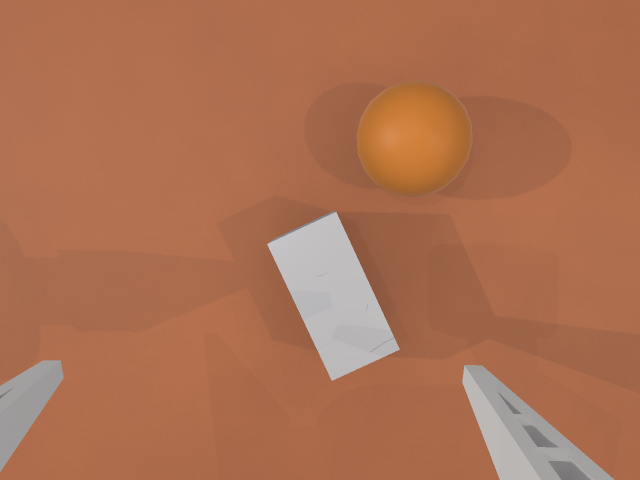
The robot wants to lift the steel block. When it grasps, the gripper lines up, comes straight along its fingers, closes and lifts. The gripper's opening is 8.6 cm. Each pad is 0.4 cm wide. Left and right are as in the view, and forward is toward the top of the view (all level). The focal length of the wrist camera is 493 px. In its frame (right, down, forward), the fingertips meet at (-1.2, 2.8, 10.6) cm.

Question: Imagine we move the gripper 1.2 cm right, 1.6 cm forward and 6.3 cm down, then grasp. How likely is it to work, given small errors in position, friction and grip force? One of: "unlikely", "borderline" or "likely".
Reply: likely

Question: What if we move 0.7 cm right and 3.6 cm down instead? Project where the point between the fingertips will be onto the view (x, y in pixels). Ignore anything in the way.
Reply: (301, 329)

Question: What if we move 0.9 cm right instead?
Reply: (305, 371)

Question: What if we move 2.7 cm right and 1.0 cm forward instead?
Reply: (387, 323)

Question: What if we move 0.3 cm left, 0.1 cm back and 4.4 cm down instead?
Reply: (269, 328)

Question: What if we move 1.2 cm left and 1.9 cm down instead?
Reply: (224, 347)

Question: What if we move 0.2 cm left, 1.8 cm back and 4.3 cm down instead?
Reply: (273, 381)
